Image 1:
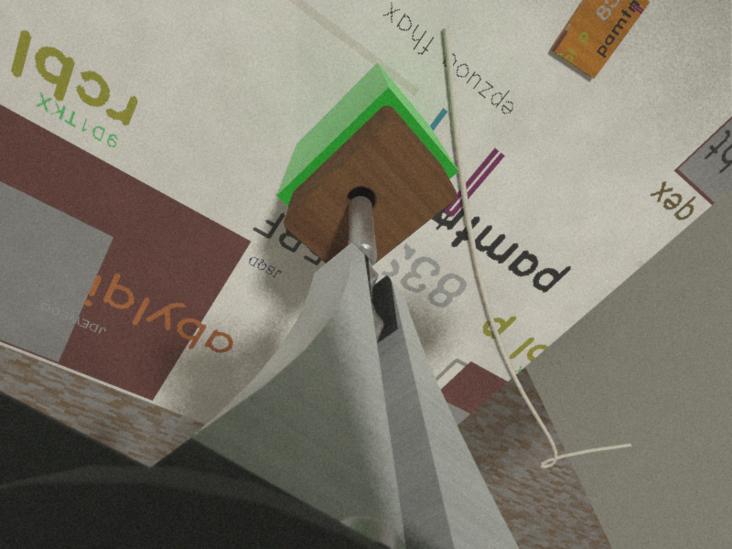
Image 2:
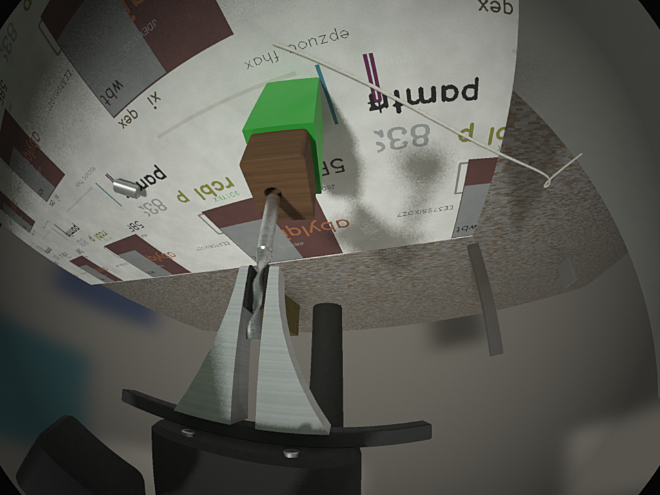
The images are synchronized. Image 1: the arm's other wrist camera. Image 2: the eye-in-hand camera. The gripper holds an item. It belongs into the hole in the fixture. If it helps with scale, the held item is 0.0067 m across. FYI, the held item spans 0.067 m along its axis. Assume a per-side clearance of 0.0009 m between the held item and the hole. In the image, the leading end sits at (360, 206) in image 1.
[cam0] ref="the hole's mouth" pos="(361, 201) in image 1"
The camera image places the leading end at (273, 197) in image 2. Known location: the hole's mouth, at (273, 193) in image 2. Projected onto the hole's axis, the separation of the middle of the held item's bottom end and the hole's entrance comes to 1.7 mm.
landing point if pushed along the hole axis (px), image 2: (274, 194)
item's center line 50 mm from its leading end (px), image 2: (258, 296)
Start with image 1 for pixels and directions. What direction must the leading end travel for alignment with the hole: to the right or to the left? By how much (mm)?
0 mm
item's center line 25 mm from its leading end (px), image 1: (362, 247)
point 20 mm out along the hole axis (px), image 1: (362, 232)
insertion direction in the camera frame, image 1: [-0.03, -0.53, 0.85]
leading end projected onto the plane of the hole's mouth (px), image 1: (360, 203)
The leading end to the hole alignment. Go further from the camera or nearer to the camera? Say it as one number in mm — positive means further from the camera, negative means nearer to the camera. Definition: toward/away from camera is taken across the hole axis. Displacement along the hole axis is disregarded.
-1
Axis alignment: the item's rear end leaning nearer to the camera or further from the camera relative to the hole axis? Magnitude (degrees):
further, 0.1°
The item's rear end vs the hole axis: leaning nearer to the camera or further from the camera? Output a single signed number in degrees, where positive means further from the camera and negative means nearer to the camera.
0.1
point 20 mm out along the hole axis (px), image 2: (266, 227)
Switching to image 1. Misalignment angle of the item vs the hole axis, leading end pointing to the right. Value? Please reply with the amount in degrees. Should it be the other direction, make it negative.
0.0
